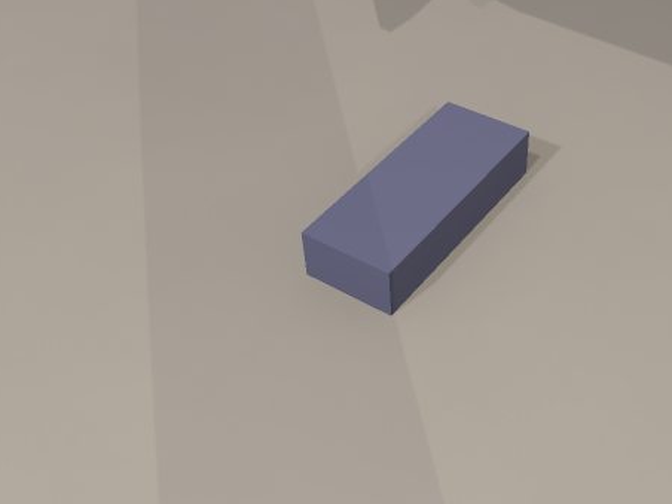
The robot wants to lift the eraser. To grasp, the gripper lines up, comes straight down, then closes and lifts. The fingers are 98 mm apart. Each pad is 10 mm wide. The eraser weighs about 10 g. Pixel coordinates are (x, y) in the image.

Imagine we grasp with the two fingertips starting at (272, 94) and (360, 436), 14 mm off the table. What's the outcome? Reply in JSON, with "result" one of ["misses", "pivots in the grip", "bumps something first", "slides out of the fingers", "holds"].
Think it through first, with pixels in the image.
Way in: clear.
Between the pads: nothing. They close 3 mm short of it.
Answer: {"result": "misses"}
